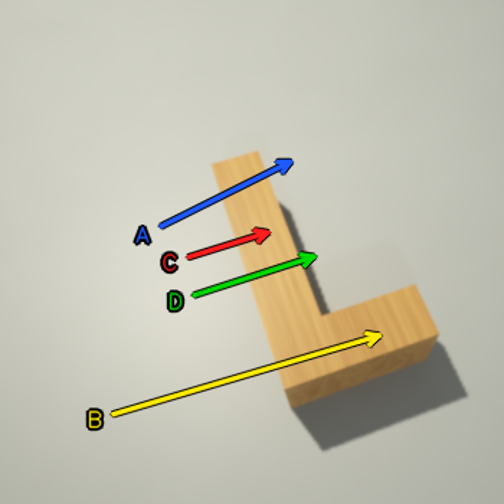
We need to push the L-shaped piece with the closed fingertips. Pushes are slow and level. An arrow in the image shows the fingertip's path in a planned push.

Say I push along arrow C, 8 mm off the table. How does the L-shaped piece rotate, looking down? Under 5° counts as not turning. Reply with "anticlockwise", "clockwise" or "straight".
clockwise
